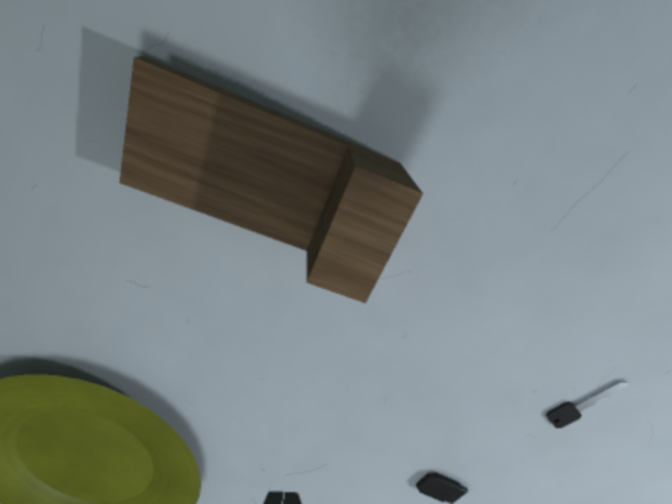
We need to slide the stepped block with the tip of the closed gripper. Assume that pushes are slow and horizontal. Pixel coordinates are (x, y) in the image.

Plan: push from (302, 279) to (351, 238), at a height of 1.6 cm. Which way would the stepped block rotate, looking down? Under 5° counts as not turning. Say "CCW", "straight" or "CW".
CCW
